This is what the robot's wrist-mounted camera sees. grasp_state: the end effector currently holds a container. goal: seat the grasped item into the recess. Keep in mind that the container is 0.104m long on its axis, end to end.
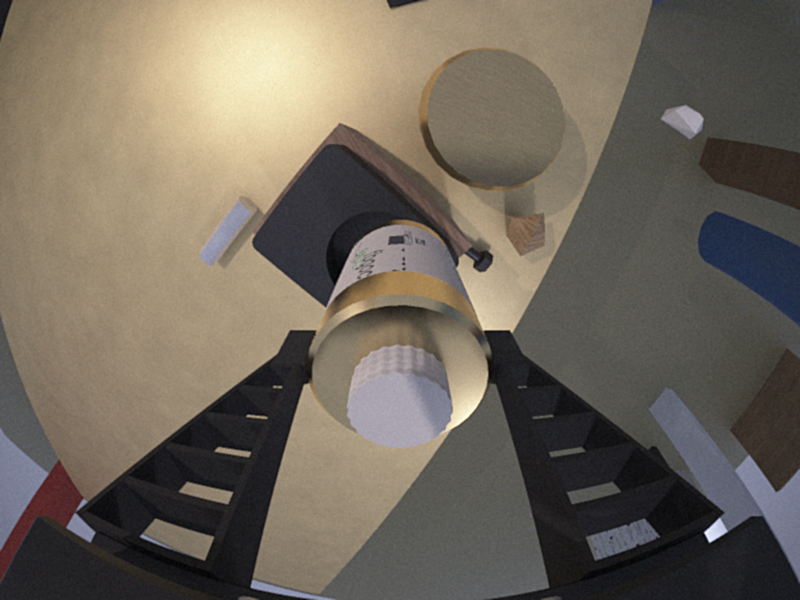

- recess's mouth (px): (375, 261)
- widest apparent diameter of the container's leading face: 95 px
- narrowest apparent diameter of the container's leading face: 89 px
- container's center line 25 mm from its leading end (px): (400, 289)
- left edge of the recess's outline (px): (325, 256)
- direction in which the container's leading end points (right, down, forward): [0.00, -0.43, 0.90]
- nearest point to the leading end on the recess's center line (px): (371, 281)
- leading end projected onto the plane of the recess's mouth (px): (400, 251)
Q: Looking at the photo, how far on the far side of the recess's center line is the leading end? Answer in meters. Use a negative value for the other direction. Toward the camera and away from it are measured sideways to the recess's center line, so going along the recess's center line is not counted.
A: -0.008
